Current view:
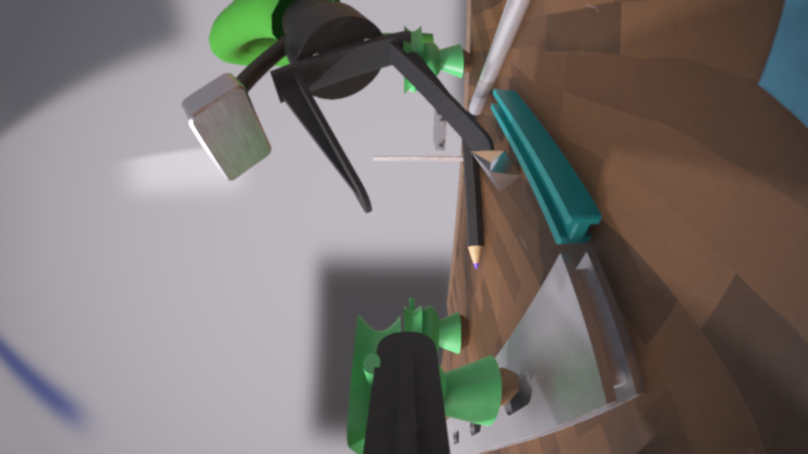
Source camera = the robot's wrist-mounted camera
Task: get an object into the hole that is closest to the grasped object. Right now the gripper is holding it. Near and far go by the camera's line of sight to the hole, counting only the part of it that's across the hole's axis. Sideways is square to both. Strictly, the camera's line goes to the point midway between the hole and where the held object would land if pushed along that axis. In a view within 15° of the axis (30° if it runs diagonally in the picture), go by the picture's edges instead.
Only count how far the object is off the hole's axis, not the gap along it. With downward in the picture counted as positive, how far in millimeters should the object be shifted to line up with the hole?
+2.1 mm

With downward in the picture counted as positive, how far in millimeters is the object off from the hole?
-2.1 mm

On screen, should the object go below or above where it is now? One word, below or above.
below

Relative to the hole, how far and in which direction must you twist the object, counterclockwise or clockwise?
Twist it 4° clockwise.

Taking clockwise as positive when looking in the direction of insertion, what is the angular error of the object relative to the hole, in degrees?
-4°

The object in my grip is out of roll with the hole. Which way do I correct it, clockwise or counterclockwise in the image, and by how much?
Clockwise, by 4°.

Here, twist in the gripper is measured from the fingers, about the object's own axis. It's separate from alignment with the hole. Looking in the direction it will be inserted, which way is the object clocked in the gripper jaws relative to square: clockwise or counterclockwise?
Clockwise

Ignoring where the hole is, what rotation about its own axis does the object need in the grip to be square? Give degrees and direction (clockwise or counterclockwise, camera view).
26° counterclockwise

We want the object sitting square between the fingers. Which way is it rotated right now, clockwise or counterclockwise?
Right now it's rotated clockwise, by 26°.
